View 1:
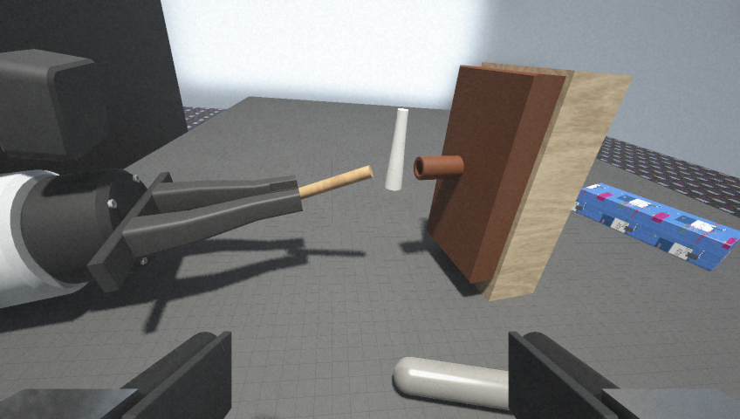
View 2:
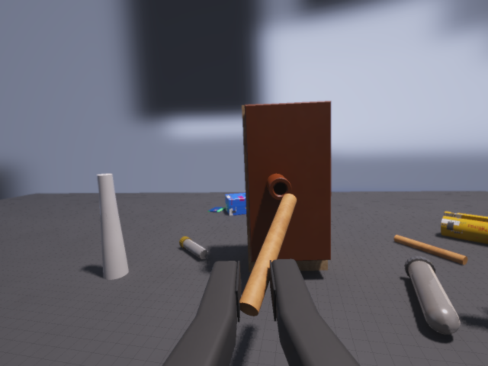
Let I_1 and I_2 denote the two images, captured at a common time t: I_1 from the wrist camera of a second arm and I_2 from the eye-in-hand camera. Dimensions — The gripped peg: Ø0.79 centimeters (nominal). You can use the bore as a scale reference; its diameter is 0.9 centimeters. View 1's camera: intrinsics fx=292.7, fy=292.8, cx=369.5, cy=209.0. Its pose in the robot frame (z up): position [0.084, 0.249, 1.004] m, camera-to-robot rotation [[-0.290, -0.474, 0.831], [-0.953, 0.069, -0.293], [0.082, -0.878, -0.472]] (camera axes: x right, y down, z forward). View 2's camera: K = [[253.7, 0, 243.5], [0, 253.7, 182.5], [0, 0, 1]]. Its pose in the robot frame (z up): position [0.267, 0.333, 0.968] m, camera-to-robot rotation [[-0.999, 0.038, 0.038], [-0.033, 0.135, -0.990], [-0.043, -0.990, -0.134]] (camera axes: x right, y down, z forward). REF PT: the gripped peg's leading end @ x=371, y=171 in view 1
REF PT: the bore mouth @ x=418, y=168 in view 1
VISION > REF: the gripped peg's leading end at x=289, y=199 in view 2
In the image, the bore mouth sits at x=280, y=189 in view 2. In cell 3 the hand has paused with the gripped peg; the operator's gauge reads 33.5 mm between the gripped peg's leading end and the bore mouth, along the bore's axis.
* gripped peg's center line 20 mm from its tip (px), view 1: x=341, y=180
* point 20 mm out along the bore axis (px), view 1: x=390, y=169
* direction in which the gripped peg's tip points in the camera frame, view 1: [0.93, -0.26, -0.25]
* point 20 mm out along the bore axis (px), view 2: x=283, y=194
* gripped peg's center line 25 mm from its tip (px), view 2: x=277, y=230
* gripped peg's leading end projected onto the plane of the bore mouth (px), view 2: x=282, y=189
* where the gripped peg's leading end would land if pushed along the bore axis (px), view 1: x=419, y=169
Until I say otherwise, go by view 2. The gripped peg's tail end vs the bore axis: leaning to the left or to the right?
left
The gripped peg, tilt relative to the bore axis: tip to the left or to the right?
right
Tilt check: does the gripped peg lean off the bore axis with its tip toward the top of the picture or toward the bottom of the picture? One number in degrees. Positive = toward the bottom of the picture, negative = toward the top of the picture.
-26
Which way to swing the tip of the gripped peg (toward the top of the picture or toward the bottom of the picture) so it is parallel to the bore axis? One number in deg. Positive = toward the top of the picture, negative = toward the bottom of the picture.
-26
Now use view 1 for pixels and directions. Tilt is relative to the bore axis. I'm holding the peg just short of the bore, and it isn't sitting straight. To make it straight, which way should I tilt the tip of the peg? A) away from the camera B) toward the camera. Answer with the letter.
A
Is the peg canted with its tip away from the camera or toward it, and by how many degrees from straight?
Tip toward the camera, 30°
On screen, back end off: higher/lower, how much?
Lower, 15°
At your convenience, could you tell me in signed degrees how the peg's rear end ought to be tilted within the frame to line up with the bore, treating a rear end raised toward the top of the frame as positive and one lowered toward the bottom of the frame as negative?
+15°
